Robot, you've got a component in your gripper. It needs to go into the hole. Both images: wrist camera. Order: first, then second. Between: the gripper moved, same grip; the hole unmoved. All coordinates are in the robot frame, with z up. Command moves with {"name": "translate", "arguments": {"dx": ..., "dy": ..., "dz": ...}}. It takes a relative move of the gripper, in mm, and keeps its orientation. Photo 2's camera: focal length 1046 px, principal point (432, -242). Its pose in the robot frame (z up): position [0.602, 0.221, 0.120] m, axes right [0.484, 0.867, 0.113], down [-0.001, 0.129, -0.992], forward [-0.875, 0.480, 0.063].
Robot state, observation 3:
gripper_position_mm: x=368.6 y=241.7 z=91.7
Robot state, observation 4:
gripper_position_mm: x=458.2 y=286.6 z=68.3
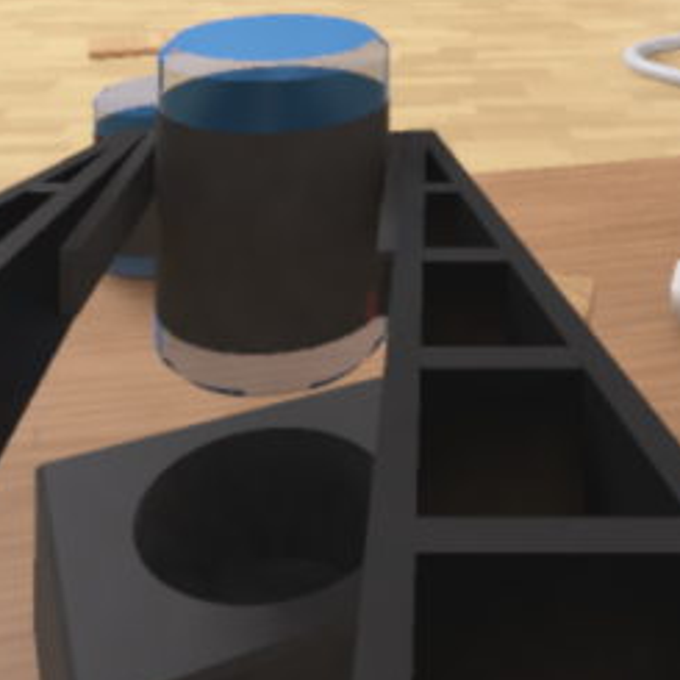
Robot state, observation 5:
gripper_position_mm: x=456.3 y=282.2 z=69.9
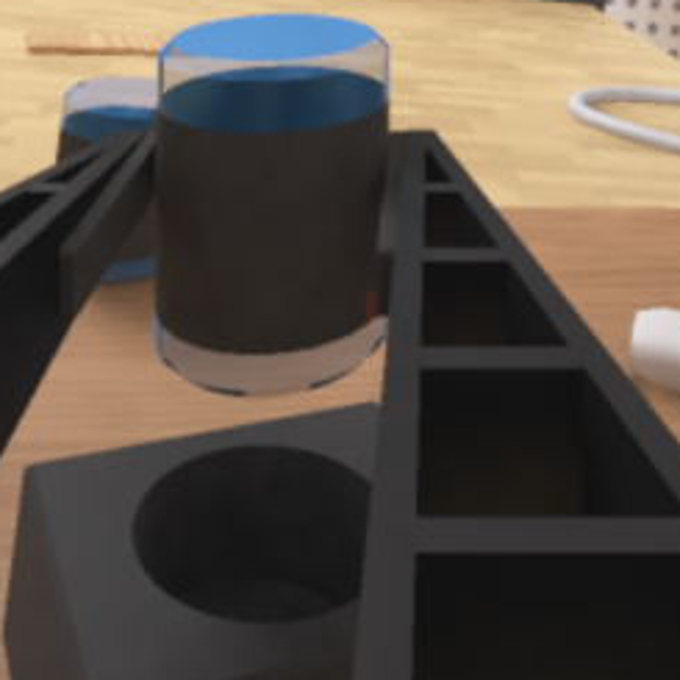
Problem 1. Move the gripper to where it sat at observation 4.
{"name": "translate", "arguments": {"dx": 1.9, "dy": 4.4, "dz": -1.6}}
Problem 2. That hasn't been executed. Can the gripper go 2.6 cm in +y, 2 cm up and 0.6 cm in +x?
{"name": "translate", "arguments": {"dx": 6.0, "dy": 26.0, "dz": 20.0}}
